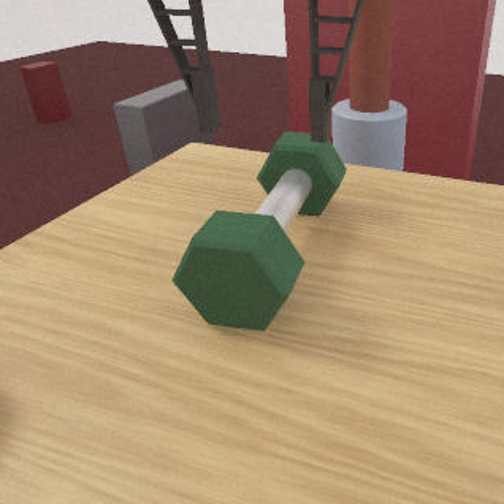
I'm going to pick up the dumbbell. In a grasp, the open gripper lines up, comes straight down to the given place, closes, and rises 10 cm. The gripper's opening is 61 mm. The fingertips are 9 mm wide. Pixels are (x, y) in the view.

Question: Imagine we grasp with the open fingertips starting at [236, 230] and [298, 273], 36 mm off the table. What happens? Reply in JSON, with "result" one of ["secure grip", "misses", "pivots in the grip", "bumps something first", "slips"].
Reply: {"result": "slips"}
